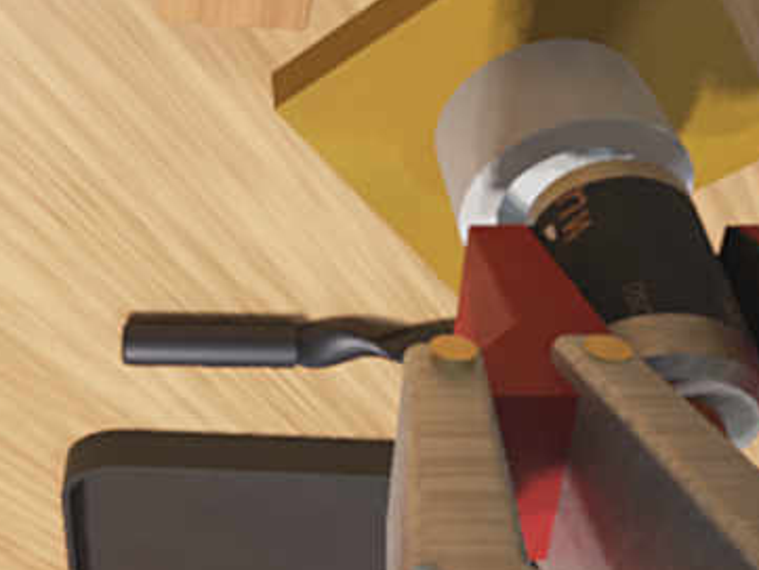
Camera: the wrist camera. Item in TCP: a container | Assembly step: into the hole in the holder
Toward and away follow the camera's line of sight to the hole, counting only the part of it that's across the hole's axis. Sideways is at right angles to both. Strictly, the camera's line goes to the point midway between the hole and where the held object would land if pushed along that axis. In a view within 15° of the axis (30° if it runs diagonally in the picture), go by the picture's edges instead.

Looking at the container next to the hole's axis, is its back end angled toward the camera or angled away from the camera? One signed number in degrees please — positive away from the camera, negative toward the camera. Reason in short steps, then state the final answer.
If it were straight, the container would be seen about 48° from end-on
It's seen about 43° from end-on
Its back end leans 48 - 43 = 5° toward the camera, so its leading end points away from the camera
Final answer: -5

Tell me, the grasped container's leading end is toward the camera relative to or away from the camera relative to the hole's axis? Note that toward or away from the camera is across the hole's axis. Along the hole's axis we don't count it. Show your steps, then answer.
Leading end at (604, 211), hole at (574, 208)
Gap along the axis ≈ 10.8 mm
Pushed straight in, it lands at (583, 167)
Its miss has a component of 35.1 px toward the camera
Scale that way ≈ 4.12 px/mm
Offset = 35.1 / 4.12 = 8.5 mm
Final answer: Toward

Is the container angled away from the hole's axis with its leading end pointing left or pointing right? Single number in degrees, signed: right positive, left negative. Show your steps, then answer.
Leading end at (604, 211)
30 mm back along its center line: (648, 362)
If it were straight, that would be at (678, 365)
The difference has a component of 26.1 px left
At about 8.22 px/mm, that's 26.1 / 8.22 = 3.2 mm
Its back end leans asin(3.2 / 30) = 6° that way, so its leading end points right
Final answer: 6
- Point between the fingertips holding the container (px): (617, 290)
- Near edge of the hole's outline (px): (550, 158)
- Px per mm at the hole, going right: 6.2
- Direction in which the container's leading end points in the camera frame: [0.13, -0.67, 0.73]
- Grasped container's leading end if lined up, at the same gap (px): (594, 253)
